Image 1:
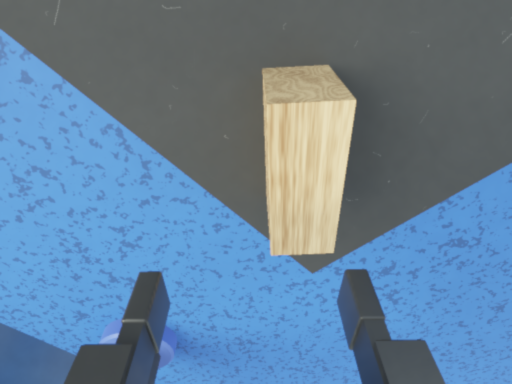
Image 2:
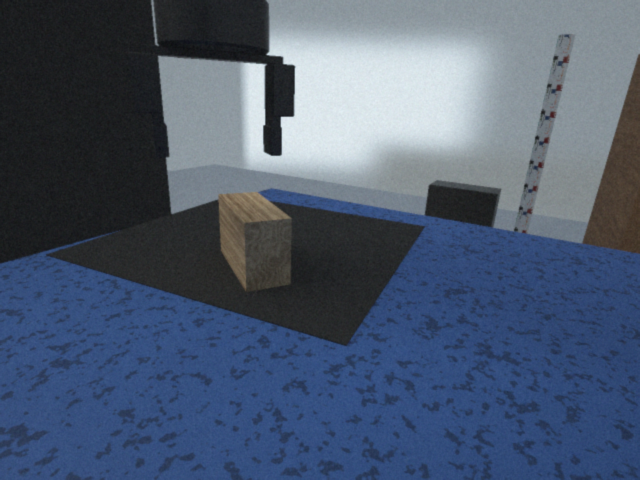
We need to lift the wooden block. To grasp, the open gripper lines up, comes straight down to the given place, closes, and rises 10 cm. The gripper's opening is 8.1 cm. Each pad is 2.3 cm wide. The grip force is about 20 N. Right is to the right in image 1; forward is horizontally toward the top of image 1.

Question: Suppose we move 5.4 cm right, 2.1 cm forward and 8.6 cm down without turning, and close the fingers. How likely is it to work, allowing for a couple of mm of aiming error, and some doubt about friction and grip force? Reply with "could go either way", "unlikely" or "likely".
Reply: unlikely
